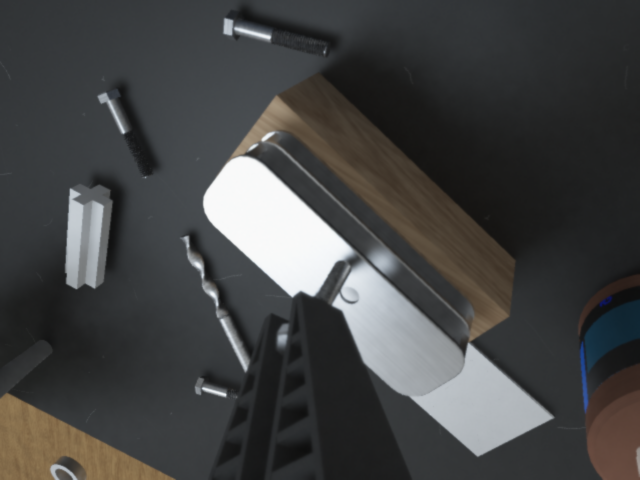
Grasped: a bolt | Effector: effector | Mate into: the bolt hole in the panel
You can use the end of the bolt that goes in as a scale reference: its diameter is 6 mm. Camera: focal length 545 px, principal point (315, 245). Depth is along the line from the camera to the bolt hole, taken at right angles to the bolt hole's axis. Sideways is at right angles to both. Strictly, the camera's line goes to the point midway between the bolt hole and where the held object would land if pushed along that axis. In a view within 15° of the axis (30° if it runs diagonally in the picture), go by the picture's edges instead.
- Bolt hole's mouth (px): (349, 295)
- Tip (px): (342, 267)
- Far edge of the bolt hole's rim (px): (345, 302)
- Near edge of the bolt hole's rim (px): (353, 288)
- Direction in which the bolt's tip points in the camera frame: [0.33, -0.44, 0.84]
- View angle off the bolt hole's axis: 37°
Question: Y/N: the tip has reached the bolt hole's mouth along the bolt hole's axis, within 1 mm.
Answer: Yes
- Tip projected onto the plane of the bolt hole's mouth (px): (342, 267)
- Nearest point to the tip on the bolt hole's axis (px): (349, 295)
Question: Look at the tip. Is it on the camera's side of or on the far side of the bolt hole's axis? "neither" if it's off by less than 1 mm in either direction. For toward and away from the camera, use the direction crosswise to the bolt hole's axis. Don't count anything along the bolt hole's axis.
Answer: Camera's side
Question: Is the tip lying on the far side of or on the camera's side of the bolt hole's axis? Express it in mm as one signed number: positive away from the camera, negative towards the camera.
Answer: -7.8
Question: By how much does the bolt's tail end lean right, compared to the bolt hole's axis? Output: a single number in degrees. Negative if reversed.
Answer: 1
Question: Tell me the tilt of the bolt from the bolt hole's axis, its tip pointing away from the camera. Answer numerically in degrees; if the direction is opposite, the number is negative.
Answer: 2
